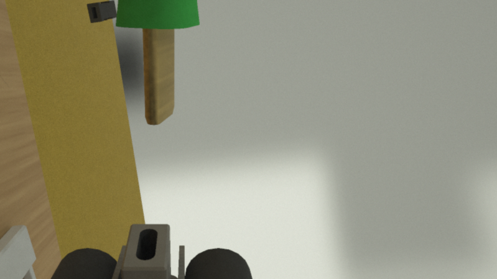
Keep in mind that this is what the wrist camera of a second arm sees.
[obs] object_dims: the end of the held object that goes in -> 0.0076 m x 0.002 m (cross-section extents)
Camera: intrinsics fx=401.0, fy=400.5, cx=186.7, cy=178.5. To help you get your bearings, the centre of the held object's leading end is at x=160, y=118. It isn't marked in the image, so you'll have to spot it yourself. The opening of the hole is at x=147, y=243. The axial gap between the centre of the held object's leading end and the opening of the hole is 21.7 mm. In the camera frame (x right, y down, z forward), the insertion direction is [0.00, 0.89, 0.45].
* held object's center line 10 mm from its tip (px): x=159, y=41
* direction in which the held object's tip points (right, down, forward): [-0.02, 0.91, 0.42]
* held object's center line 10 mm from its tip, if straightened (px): x=158, y=41

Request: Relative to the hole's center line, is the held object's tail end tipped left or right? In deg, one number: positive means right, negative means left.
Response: 1

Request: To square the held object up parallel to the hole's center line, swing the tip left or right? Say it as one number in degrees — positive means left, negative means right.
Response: -1

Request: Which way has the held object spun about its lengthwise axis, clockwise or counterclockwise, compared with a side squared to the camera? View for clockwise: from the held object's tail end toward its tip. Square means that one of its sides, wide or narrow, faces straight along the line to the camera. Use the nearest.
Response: clockwise

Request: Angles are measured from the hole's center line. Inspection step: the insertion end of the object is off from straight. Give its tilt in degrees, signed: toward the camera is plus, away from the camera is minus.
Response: 2°

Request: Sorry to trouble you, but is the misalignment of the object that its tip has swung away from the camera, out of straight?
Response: No

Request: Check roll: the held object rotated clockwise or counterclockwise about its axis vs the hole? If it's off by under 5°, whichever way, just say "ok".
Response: clockwise

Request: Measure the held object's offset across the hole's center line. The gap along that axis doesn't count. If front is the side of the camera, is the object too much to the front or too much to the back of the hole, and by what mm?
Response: Too much to the front, 1.2 mm.

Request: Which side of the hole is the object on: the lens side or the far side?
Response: the lens side
